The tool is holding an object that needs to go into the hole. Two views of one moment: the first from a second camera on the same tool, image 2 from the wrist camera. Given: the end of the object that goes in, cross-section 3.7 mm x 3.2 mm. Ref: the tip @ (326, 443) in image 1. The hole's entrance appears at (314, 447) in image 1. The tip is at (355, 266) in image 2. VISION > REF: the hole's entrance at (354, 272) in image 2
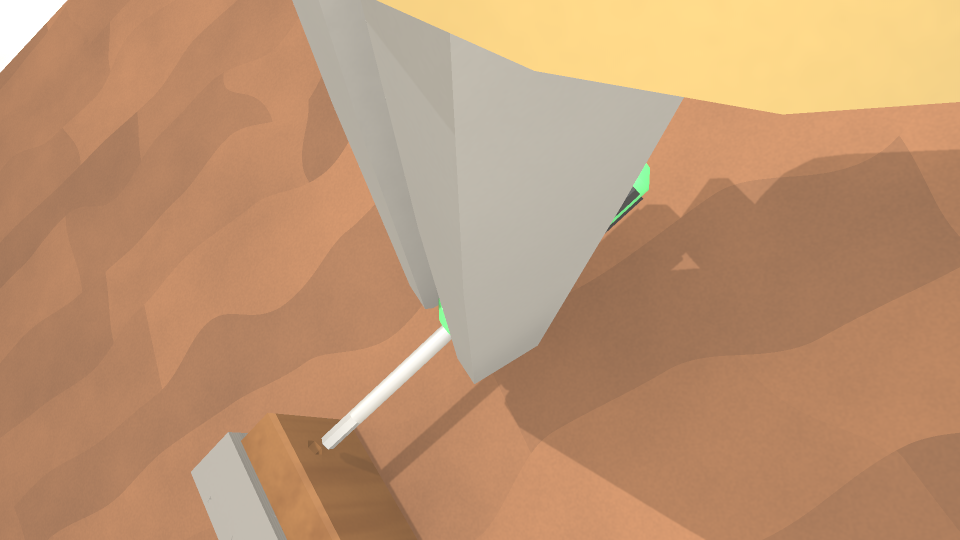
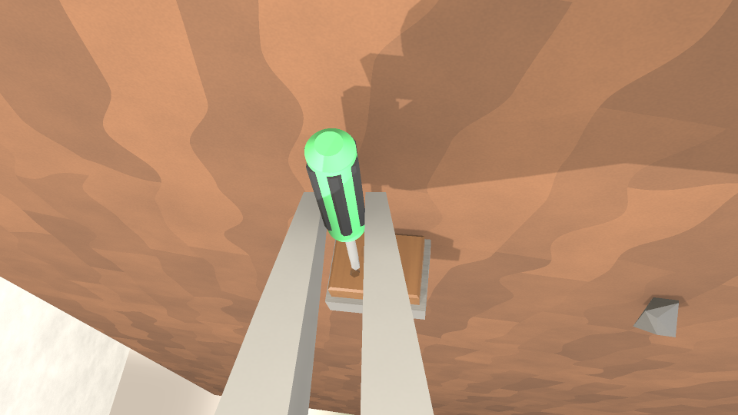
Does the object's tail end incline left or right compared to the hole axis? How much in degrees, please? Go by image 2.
Right, 2°
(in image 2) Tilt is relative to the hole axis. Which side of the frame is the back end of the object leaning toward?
Right
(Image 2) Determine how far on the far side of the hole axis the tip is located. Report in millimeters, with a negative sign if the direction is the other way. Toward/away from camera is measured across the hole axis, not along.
1.8
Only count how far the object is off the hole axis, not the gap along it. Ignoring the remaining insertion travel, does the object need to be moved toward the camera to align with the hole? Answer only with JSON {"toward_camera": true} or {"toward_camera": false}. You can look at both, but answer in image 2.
{"toward_camera": true}
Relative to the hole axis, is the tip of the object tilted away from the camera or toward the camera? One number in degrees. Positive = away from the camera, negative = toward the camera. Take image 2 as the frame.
1
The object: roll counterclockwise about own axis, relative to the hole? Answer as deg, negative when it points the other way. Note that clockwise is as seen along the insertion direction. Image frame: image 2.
7
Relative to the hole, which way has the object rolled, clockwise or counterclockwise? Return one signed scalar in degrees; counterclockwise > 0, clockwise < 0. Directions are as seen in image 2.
7
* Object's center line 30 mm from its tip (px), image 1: (417, 360)
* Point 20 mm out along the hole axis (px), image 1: (372, 388)
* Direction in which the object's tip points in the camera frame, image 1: [-0.71, 0.67, 0.21]
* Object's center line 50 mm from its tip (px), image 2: (344, 216)
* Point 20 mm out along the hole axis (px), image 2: (348, 255)
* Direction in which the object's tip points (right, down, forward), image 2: [0.04, 0.43, 0.90]
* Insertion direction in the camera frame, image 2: [0.09, 0.44, 0.89]
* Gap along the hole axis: 1.7 mm
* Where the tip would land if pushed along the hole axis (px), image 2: (356, 267)
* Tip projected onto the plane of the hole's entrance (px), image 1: (322, 448)
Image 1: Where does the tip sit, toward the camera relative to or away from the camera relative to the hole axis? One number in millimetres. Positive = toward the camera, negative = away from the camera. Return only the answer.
-1.8
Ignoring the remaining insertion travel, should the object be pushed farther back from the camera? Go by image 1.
No.
